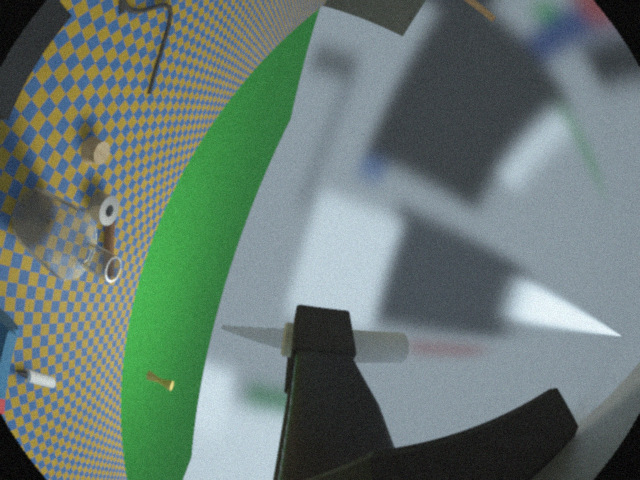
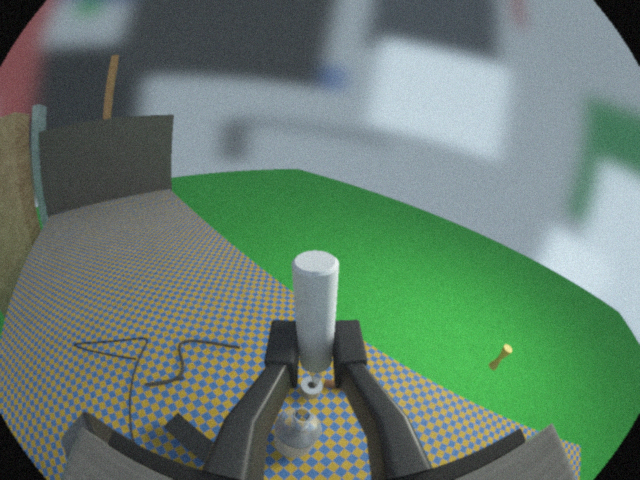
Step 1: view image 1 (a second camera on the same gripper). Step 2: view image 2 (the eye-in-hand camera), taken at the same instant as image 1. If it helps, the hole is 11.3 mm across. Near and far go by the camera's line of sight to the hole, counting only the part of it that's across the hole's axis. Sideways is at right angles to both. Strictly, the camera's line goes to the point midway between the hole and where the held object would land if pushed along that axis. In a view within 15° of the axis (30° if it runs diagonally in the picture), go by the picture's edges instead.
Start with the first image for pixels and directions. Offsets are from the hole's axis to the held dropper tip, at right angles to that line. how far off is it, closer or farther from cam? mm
closer, 2 mm

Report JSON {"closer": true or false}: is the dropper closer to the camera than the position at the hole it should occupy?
{"closer": true}

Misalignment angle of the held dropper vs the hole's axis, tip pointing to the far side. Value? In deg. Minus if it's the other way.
7

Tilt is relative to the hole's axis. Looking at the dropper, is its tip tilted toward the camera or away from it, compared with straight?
away

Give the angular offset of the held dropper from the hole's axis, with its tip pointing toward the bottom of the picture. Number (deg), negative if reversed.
5

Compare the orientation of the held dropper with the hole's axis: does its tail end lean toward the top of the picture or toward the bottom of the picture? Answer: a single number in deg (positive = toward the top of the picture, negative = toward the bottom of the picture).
5

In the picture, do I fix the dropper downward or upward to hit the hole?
Fix it upward in the picture.

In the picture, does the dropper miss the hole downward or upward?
It misses downward in the picture.
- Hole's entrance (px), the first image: [113, 269]
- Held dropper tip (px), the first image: [222, 327]
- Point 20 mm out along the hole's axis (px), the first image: [142, 284]
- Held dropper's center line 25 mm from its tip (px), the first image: [280, 338]
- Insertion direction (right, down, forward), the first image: [-0.94, -0.30, -0.17]
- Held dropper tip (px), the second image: [316, 385]
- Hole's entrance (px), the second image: [302, 414]
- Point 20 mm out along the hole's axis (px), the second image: [305, 406]
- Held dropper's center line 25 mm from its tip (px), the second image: [315, 361]
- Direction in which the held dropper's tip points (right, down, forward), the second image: [-0.01, 0.90, 0.43]
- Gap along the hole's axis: 6.4 cm
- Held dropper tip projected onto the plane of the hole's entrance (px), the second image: [303, 420]
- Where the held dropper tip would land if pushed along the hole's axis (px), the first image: [108, 276]
